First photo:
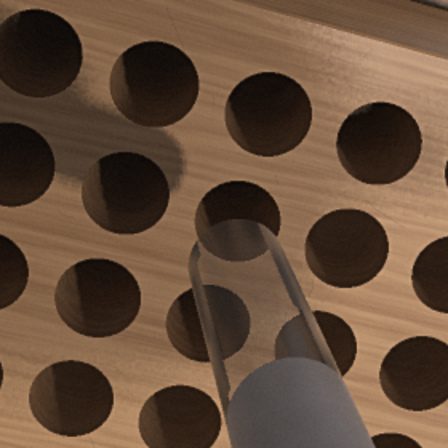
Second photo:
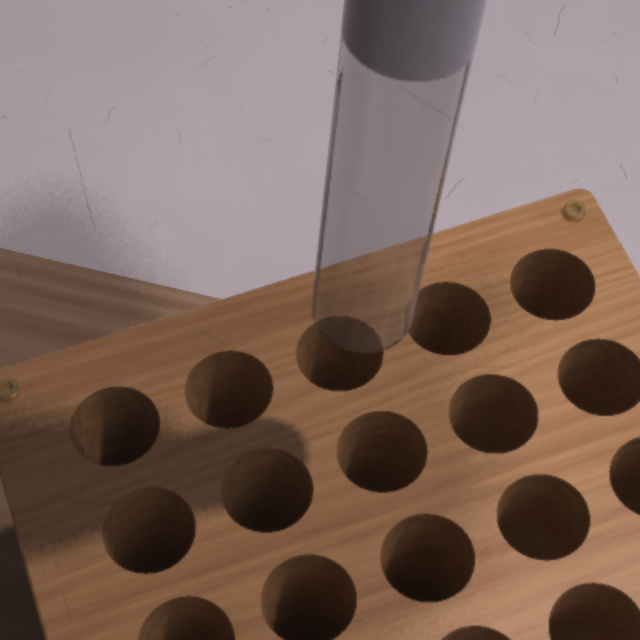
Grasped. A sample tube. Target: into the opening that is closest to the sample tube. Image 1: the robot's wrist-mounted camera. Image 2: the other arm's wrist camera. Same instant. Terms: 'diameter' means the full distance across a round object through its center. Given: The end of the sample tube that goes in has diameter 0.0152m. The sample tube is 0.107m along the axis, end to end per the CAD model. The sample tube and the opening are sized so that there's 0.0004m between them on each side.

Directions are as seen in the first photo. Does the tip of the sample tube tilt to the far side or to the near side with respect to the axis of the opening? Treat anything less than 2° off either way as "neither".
neither

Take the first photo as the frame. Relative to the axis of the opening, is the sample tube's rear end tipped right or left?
right

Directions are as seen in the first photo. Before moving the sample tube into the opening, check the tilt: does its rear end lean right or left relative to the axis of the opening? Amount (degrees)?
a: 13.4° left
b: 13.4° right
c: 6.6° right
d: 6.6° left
c

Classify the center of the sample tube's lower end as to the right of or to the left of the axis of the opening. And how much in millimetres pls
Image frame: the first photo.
left, 1 mm

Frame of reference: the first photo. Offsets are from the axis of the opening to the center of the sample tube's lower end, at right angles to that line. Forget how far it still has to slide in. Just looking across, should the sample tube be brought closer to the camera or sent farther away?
farther away

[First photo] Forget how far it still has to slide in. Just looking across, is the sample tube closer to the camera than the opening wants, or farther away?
closer
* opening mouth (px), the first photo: [237, 221]
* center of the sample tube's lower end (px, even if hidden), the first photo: [235, 262]
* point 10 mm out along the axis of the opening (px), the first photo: [238, 239]
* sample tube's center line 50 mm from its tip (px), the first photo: [286, 405]
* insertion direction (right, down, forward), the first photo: [-0.09, -0.27, 0.96]
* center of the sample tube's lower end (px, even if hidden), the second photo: [361, 314]
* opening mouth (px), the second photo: [382, 451]
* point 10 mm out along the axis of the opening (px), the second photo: [383, 424]
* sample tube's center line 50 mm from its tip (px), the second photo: [405, 52]
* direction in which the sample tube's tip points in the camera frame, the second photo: [-0.08, 0.49, 0.87]
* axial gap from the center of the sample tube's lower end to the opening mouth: 37 mm
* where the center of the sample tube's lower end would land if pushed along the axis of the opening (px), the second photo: [359, 428]
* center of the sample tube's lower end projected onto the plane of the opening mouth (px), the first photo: [234, 191]
